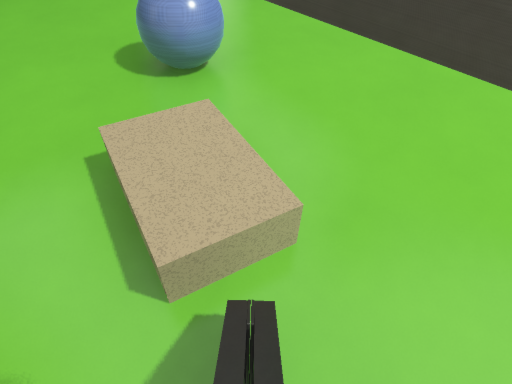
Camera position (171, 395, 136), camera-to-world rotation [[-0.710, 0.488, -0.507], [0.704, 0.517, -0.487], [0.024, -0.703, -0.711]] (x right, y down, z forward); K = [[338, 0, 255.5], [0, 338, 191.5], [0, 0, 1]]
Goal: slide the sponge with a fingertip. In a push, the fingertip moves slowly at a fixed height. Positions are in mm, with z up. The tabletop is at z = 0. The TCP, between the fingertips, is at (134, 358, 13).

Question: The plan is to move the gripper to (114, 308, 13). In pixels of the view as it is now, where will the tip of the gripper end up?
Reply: (207, 220)

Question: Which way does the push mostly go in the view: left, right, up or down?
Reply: up

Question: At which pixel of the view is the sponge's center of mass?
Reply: (192, 182)

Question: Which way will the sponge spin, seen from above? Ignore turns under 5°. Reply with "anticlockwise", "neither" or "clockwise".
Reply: neither
